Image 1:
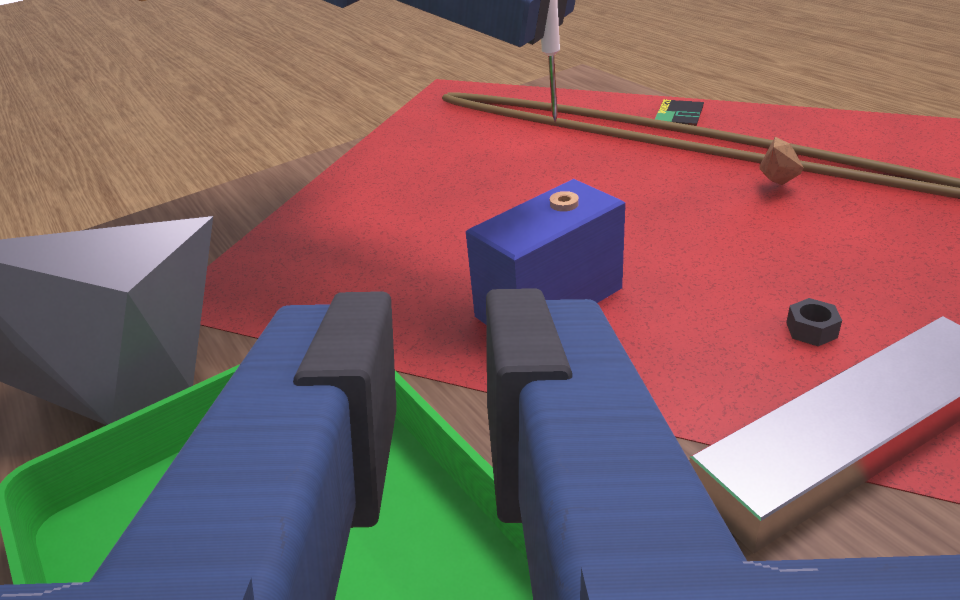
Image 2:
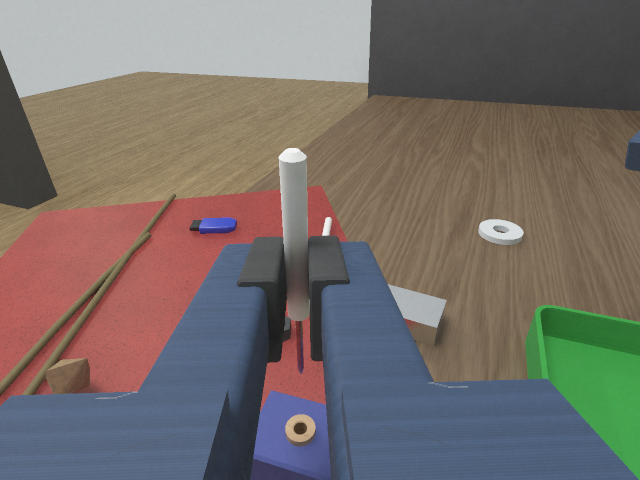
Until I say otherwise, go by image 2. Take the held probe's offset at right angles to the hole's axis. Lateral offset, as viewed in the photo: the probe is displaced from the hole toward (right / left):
Right
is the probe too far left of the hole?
no
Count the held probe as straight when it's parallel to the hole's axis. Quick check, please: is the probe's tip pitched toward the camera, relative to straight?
No
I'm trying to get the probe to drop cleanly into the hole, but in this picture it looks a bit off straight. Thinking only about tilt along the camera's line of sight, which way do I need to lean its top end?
Away from the camera
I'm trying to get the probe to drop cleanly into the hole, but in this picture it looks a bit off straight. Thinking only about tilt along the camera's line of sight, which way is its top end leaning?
Toward the camera
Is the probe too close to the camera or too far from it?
Too close
